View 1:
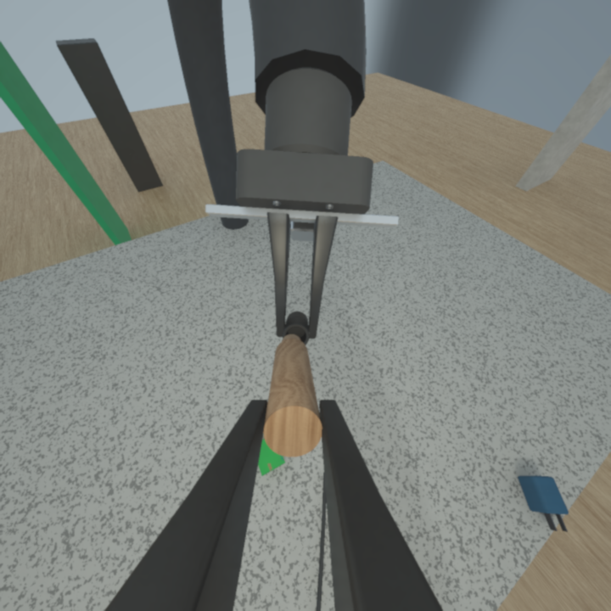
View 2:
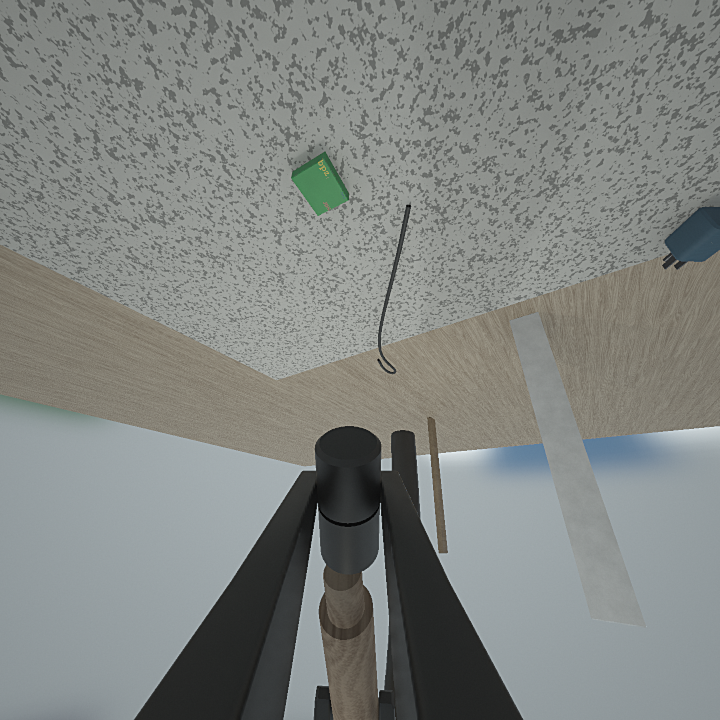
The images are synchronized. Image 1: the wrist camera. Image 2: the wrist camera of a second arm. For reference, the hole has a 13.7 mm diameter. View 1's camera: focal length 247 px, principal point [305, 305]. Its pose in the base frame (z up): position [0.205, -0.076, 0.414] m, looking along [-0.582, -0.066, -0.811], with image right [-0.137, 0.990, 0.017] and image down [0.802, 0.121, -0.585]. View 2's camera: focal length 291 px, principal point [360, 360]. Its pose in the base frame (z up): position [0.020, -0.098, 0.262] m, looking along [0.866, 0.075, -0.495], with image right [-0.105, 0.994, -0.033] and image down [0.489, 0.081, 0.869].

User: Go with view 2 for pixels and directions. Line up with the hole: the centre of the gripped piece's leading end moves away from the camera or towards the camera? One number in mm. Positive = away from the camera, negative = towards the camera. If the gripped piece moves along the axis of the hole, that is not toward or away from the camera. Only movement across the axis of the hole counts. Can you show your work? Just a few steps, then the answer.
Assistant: View 2: leading end at [342, 571], hole at [349, 546]
View 1: leading end at [291, 343], hole at [296, 336]
Let g be the gap along the axis, d the offset away from view 2's camera, and s the offset to the right in view 2
s ≈ -2.5 mm
In view 2 it looks 6.8 mm out along the axis: 0.63 g - 0.78 d - 0.01 s = 6.8
In view 1 it looks 4.4 mm out along the axis: 0.33 g + 0.94 d + 0.04 s = 4.4
Solving: g = 11.6 mm, d = 0.7 mm
So: -0.7
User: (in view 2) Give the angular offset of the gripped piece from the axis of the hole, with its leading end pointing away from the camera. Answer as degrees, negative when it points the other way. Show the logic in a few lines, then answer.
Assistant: Leading end at [342, 571]
50 mm back along its center line: [351, 667]
If it were straight, that would be at [344, 666]
The difference has a component of 1.6 px towards the camera
At about 3.49 px/mm, that's 1.6 / 3.49 = 0.5 mm
Its rear end leans asin(0.5 / 50) = 1° that way, so its leading end points away from the camera
So: +1
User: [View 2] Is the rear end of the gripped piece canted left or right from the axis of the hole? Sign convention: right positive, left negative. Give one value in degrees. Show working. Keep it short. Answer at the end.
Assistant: Leading end at [342, 571]
50 mm back along its center line: [351, 667]
If it were straight, that would be at [344, 666]
The difference has a component of 6.9 px right
At about 2.66 px/mm, that's 6.9 / 2.66 = 2.6 mm
Its rear end leans asin(2.6 / 50) = 3° that way, so its leading end points left
So: +3
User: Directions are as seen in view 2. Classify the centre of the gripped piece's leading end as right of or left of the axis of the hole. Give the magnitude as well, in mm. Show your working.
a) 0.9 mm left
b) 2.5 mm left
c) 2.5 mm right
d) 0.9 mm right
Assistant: Leading end at [342, 571], hole at [349, 546]
Gap along the axis ≈ 11.5 mm
Pushed straight in, it lands at [341, 544]
Its miss has a component of 8.0 px left
Scale that way ≈ 3.24 px/mm
Offset = 8.0 / 3.24 = 2.5 mm
So: b
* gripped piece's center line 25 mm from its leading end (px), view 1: [291, 360]
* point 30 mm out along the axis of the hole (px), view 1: [294, 355]
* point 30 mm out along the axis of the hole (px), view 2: [350, 611]
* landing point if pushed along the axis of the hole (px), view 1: [292, 337]
